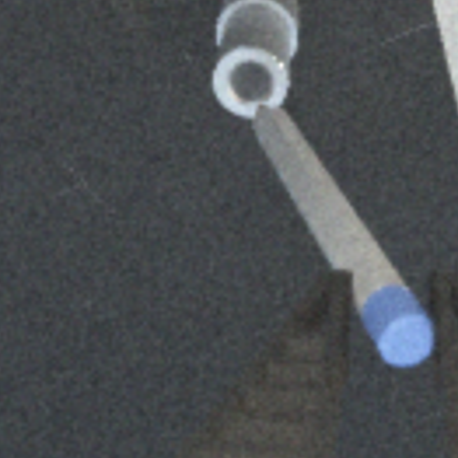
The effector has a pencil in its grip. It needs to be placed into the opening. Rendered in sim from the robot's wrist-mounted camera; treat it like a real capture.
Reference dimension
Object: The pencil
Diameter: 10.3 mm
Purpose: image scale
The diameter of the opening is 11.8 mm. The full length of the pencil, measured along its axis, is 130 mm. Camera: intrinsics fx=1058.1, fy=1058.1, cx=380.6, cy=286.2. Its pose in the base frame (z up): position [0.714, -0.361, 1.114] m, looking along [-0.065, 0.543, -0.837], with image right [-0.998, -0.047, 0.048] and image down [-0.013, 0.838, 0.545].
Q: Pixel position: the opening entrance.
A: (250, 83)
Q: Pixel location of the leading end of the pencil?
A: (259, 105)
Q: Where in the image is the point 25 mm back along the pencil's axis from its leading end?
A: (278, 136)
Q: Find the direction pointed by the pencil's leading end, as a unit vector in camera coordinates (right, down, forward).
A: [-0.30, -0.46, 0.84]
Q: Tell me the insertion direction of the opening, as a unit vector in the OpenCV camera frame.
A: [-0.05, -0.55, 0.84]
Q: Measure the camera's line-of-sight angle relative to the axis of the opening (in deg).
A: 23
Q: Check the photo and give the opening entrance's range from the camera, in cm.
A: 30.5 cm
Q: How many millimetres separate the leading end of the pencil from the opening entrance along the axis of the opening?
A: Unclear at this size: roughly 5 to 37 mm. A closer look would settle it.
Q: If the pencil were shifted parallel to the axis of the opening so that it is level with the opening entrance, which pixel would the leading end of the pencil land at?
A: (260, 91)
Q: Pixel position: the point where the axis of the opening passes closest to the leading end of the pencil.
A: (248, 97)
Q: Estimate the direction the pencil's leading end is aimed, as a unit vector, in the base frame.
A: [0.25, 0.09, -0.97]
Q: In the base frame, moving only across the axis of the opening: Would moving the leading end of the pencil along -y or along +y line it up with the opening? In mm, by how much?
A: 2 mm -y
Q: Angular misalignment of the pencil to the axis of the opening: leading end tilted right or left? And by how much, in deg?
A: 13 deg left
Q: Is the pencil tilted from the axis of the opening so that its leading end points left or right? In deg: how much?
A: 13 deg left
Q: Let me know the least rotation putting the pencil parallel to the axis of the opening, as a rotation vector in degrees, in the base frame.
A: [-5, 14, 0]
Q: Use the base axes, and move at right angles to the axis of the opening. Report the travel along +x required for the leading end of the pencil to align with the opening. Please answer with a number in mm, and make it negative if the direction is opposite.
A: 3
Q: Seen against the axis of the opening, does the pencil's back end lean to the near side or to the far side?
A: near side
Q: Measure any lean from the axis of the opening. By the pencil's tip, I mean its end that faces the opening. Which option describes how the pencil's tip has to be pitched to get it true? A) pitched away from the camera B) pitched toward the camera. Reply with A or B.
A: B
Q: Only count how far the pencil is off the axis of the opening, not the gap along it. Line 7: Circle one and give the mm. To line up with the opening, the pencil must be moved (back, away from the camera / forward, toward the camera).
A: Forward, toward the camera, 2 mm
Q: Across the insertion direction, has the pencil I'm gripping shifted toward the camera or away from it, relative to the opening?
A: It has shifted away from the camera.
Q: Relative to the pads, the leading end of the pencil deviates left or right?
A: left
